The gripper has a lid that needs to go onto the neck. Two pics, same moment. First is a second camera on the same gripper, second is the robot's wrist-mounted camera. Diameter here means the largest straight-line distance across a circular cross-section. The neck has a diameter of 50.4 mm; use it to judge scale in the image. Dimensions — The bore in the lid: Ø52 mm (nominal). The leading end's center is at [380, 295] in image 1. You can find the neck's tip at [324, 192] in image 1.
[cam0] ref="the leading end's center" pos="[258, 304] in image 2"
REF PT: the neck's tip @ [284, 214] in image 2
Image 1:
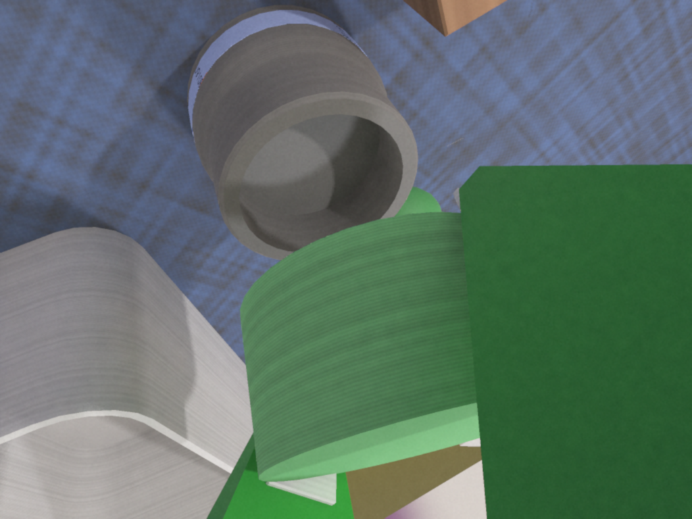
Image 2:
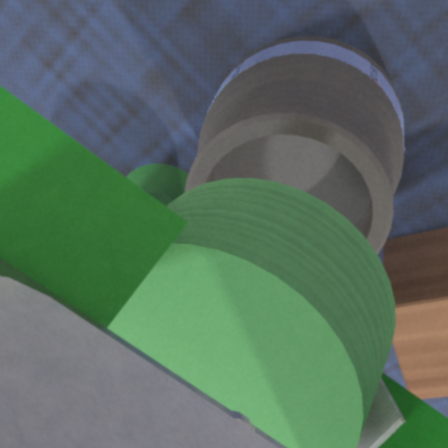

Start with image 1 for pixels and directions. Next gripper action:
Tilt the lid's rear end 9° right and 9° to the near side, pivoting on its leading end. Move the lid 1 mm left and 1 mm to the near side. Then push it straight on.
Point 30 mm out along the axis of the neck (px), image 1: [368, 283]
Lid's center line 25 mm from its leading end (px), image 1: [416, 423]
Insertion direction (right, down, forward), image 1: [-0.32, -0.71, 0.62]
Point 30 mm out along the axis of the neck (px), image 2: [265, 290]
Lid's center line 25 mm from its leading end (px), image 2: [211, 374]
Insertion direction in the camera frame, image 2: [0.24, -0.64, 0.73]
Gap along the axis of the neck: 33 mm
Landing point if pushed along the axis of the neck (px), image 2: [279, 218]
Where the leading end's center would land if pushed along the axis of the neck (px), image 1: [330, 193]
